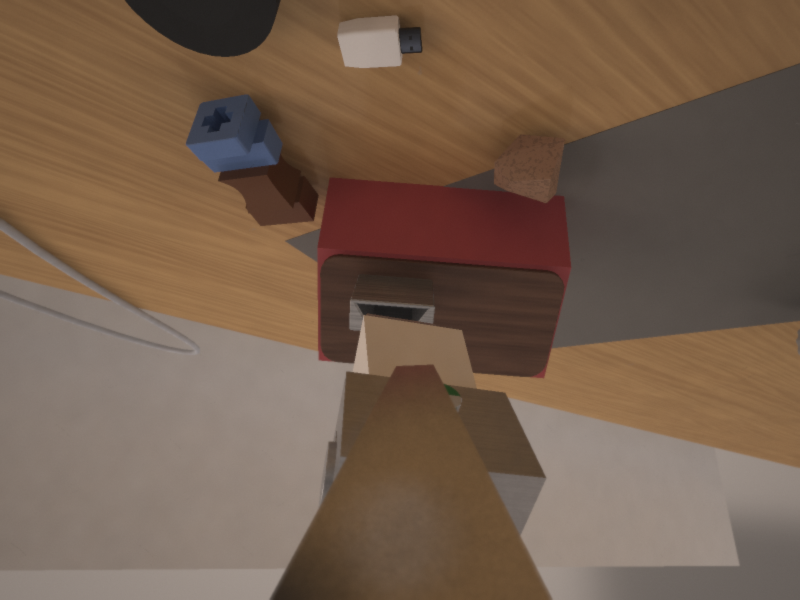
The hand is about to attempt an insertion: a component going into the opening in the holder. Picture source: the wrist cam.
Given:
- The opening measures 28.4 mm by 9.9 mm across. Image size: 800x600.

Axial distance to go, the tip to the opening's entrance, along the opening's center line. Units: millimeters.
22.0 mm
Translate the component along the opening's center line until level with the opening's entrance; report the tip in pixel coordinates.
(401, 301)
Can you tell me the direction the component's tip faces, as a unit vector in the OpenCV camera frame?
[-0.07, -0.41, 0.91]
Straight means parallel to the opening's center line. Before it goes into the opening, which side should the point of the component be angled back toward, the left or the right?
It should be angled back toward the right.
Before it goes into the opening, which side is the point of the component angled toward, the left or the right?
It's angled toward the left.
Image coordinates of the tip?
(398, 327)
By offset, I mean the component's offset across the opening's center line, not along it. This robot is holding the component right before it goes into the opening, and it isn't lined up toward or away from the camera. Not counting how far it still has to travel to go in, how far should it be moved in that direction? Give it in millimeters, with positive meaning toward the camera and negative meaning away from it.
-7.8 mm
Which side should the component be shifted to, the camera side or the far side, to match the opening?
The far side, 7.8 mm.
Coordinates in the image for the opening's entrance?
(391, 318)
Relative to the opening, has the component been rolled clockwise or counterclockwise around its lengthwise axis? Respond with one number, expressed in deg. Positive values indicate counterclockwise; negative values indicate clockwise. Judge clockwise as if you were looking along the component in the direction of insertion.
-8
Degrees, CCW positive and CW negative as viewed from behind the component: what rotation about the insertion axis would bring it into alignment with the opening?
8°
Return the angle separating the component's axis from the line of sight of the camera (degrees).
28°
